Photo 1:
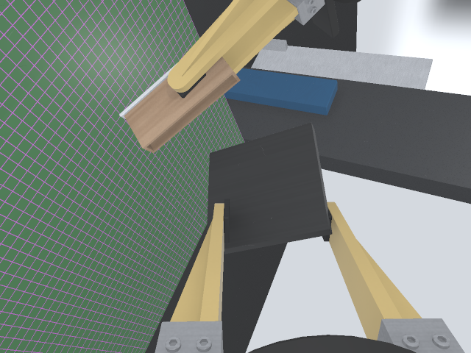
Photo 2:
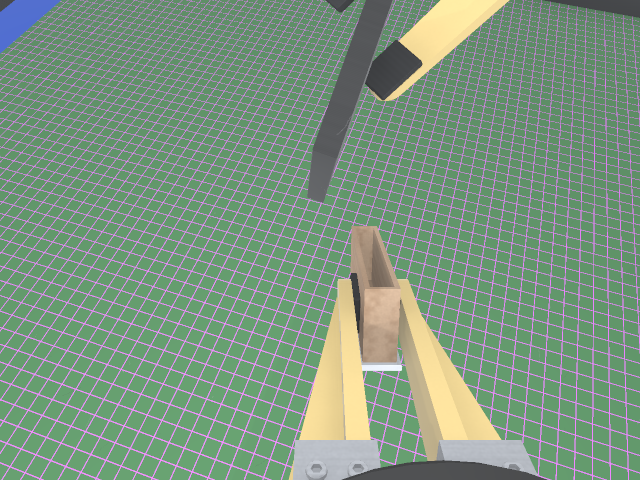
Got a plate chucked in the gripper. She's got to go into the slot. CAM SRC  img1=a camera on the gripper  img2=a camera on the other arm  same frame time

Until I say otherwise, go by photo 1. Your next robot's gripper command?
Swing the plate's tail end 26 deg right and 18 deg farther from the camera, pivoting on its leading end. Move the plate 22 mm left and 16 mm closer to the camera. Then guide it straight in.
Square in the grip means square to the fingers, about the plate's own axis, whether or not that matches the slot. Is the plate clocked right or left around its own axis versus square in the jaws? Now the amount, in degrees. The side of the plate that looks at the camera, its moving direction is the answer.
left, 25 deg
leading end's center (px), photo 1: [259, 141]
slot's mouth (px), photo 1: [191, 114]
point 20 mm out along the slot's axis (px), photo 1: [209, 141]
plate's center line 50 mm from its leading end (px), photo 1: [264, 225]
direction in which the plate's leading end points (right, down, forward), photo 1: [-0.01, -0.84, 0.55]
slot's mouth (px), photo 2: [371, 252]
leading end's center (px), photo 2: [318, 181]
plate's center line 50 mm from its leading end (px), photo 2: [371, 31]
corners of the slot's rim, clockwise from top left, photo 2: [355, 227], [373, 227], [394, 286], [369, 286]
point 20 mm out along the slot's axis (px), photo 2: [373, 196]
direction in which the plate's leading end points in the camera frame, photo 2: [-0.33, 0.94, -0.12]
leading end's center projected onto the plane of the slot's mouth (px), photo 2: [318, 273]
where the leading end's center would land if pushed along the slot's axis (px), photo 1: [232, 104]
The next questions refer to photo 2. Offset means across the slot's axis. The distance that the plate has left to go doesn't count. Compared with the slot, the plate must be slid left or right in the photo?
Right
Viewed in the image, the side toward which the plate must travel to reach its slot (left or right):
Right
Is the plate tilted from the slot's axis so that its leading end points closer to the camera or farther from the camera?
closer
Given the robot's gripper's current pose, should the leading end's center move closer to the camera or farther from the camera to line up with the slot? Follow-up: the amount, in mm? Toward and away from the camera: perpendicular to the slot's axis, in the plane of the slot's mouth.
farther, 21 mm
